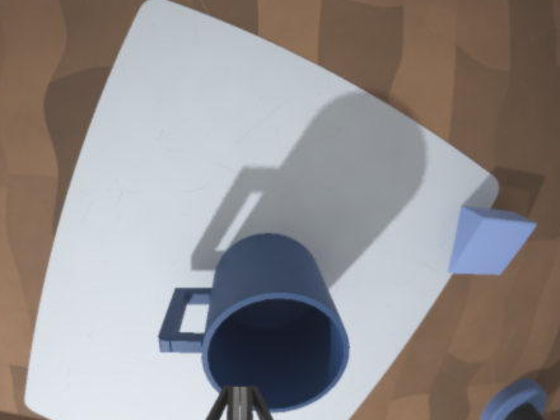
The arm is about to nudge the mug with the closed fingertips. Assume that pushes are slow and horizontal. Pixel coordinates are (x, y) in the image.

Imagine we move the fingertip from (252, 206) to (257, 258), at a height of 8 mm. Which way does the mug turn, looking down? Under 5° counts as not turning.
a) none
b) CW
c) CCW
a
